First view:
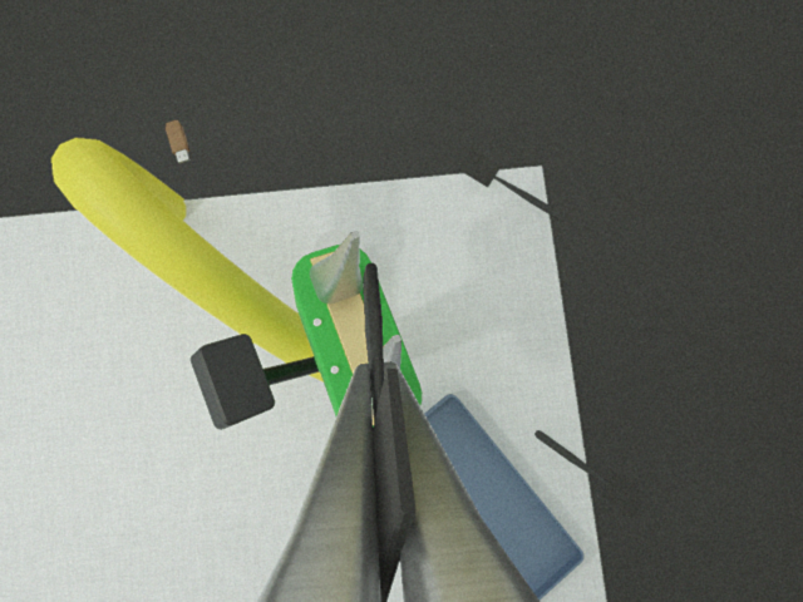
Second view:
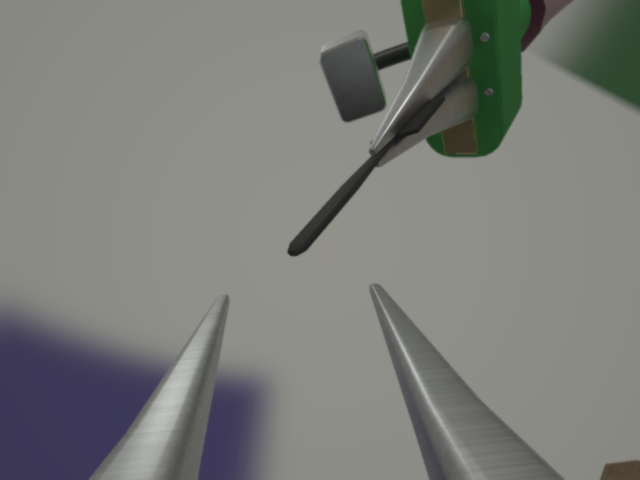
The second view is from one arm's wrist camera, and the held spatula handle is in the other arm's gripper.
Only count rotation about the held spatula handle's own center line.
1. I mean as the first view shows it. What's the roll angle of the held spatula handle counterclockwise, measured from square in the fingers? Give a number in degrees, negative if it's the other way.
-13.9
